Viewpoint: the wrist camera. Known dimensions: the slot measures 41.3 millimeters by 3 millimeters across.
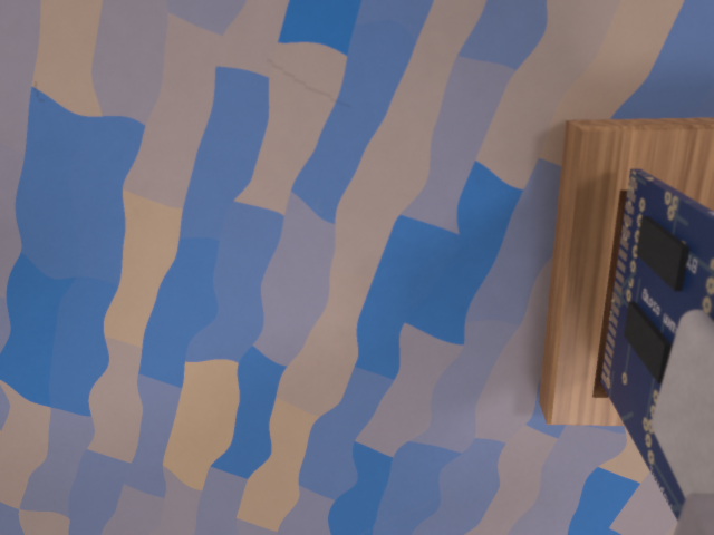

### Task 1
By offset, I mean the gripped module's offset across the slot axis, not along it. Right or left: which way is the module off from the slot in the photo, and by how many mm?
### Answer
Left, 1 mm

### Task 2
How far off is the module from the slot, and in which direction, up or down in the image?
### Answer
5 mm up

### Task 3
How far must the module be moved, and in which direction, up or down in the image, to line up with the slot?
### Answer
5 mm down
